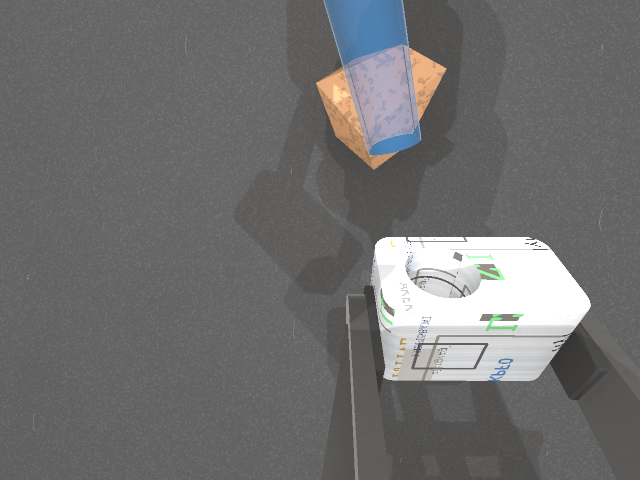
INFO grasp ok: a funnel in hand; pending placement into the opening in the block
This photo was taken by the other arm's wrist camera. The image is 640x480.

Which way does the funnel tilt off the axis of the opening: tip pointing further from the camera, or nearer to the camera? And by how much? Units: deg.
8° nearer

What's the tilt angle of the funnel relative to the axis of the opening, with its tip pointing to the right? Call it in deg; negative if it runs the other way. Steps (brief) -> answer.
Tip at (394, 145)
20 mm back along its center line: (368, 25)
If it were straight, that would be at (411, 18)
The difference has a component of 44.8 px to the left
At about 6.42 px/mm, that's 44.8 / 6.42 = 7.0 mm
Its tail end leans asin(7.0 / 20) = 20° that way, so its tip points to the right
Final answer: 20

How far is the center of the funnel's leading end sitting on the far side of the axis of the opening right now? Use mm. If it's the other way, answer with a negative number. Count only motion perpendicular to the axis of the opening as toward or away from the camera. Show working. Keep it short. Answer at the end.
Tip at (394, 145), opening at (442, 270)
Gap along the axis ≈ 25.9 mm
Pushed straight in, it lands at (379, 250)
Its miss has a component of 6.4 px further from the camera
Scale that way ≈ 2.93 px/mm
Offset = 6.4 / 2.93 = 2.2 mm
Final answer: 2.2
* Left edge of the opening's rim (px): (405, 262)
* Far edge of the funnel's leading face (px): (399, 138)
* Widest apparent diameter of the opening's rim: 77 px
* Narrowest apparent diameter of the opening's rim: 48 px
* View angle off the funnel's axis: 77°
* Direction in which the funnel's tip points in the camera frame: [0.30, 0.86, 0.41]
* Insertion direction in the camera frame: [0.01, 0.77, 0.63]
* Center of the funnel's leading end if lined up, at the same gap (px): (475, 161)
